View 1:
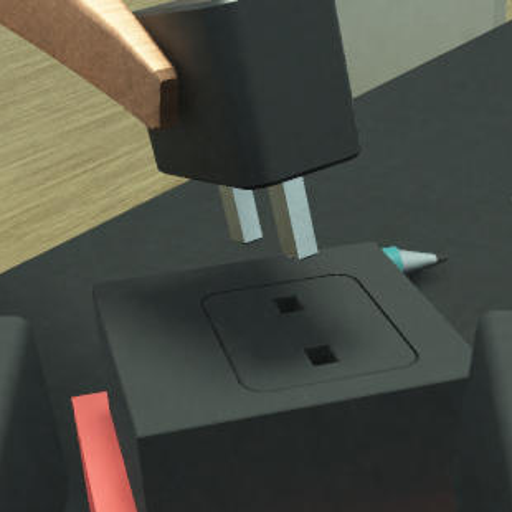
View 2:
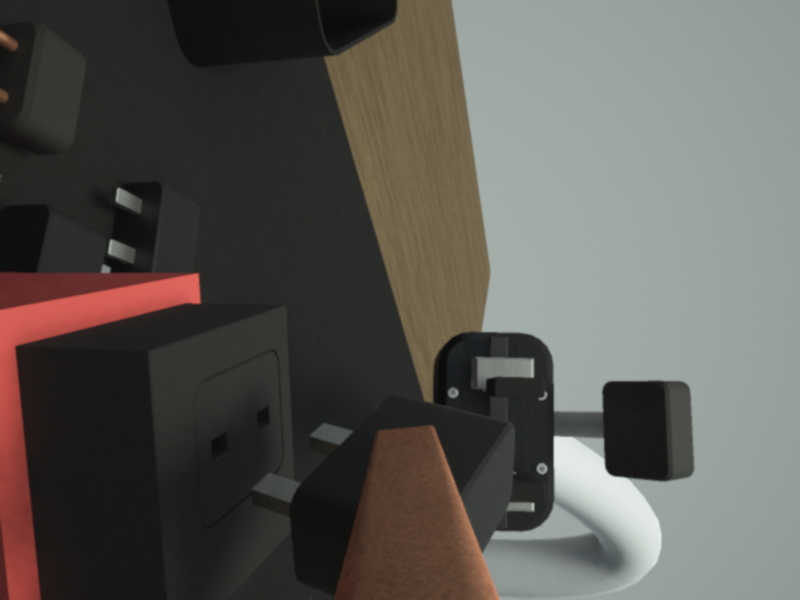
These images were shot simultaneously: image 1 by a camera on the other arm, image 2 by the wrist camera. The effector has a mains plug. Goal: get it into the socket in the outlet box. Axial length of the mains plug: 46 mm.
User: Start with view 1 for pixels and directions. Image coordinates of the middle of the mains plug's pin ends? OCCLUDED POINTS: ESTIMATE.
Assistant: (272, 247)
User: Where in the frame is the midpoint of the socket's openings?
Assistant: (303, 327)
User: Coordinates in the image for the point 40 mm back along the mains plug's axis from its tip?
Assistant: (224, 32)
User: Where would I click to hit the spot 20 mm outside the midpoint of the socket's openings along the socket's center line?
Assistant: (301, 231)
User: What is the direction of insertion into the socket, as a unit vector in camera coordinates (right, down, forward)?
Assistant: [0.05, 0.85, 0.52]
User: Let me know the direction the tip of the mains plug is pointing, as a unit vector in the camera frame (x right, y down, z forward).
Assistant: [0.21, 0.90, 0.38]
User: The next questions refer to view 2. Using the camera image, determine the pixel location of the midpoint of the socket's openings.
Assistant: (243, 431)
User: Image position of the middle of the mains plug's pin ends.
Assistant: (289, 460)
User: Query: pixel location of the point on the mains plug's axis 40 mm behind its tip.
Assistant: (449, 511)
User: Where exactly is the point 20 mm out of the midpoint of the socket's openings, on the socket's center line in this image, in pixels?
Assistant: (320, 436)
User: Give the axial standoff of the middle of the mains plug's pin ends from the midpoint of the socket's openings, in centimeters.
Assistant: 1.47 cm
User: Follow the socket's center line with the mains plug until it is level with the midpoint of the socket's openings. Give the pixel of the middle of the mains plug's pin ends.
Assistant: (231, 455)
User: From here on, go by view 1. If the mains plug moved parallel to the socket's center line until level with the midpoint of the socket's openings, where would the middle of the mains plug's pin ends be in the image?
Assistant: (275, 316)
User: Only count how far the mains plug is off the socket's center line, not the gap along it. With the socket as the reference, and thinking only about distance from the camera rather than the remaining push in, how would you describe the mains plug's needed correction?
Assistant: Closer to the camera
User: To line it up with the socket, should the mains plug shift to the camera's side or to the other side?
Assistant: the camera's side
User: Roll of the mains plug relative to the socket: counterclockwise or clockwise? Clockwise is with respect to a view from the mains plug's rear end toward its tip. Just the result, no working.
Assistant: Counterclockwise
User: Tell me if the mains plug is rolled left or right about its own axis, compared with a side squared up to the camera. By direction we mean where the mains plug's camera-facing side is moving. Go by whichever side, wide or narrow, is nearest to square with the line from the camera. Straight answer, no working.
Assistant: Right
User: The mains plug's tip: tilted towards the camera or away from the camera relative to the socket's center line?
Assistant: Towards
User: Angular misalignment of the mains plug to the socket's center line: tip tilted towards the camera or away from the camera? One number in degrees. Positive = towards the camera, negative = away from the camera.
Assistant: 8.6
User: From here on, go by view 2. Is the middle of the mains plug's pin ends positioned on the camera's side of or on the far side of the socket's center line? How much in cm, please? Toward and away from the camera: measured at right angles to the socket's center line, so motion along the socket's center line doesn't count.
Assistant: Camera's side, 0.46 cm
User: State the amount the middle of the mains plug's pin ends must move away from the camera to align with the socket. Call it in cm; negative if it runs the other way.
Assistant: 0.46
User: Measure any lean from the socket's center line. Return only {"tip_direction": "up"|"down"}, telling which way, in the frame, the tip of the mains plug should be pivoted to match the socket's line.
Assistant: {"tip_direction": "down"}
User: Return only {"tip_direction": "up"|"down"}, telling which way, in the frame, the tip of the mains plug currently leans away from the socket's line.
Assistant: {"tip_direction": "up"}
